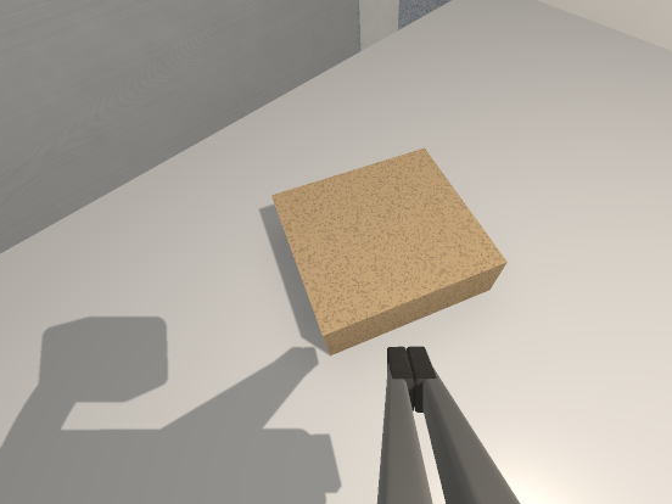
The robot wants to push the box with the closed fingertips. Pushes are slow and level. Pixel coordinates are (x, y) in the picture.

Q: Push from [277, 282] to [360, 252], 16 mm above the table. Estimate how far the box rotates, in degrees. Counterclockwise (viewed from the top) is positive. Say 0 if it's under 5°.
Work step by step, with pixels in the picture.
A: In the picture, it goes mostly right.
The center of mass is at [381, 243].
The push's line passes through the center of mass.
Pushing right, through the center of mass, slides it with almost no turn.
Answer: 0
